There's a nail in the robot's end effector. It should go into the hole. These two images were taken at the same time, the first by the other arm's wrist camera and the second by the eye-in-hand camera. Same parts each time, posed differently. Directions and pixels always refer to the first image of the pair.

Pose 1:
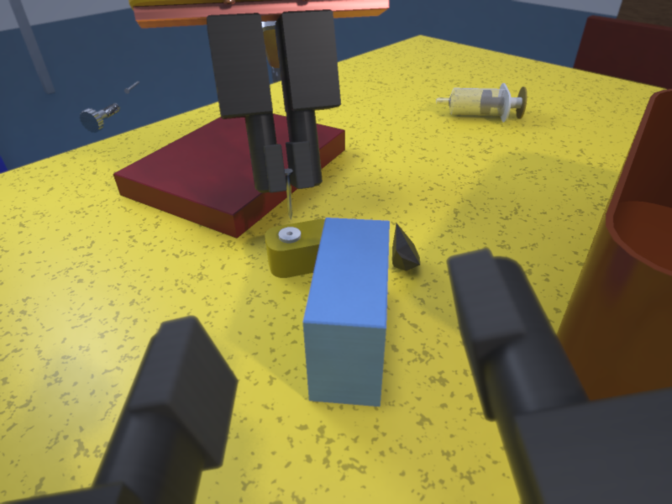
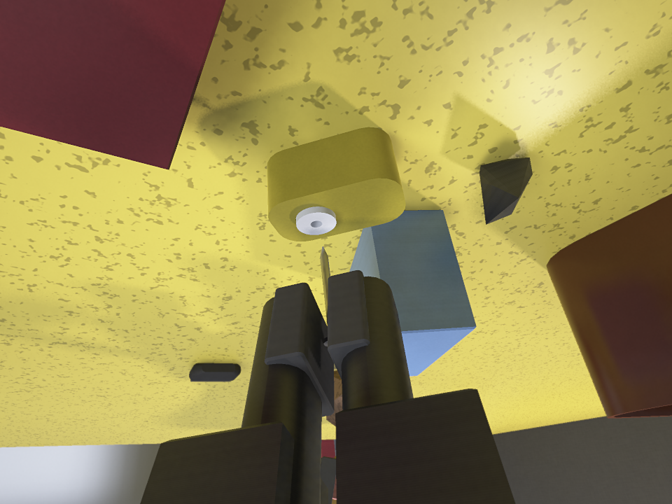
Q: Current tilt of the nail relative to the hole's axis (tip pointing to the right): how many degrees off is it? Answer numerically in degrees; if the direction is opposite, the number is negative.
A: -1
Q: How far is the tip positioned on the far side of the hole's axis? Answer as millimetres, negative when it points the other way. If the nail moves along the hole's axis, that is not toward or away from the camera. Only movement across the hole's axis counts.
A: 0.7
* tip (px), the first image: [290, 219]

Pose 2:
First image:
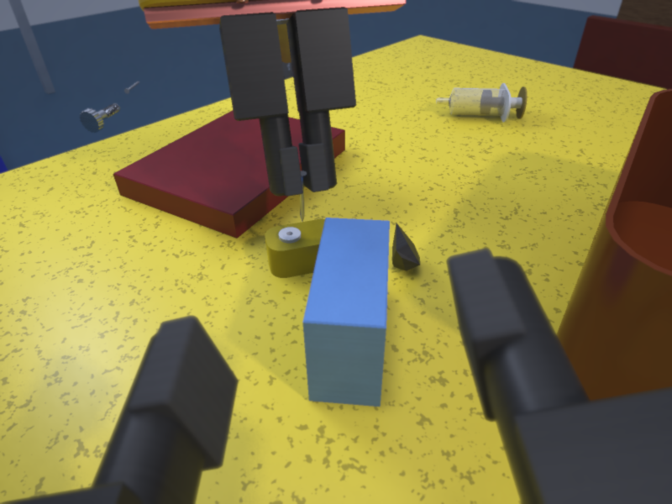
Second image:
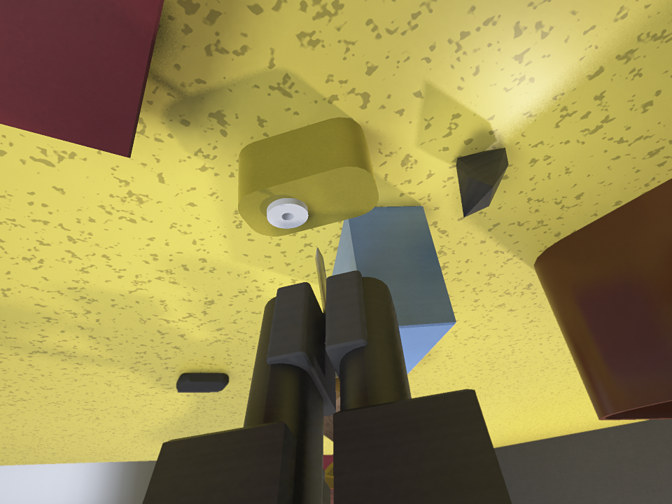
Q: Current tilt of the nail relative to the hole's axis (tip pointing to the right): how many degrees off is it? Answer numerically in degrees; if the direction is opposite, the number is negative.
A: -2
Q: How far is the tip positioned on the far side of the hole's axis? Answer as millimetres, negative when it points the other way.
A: -3.8
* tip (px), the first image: [302, 221]
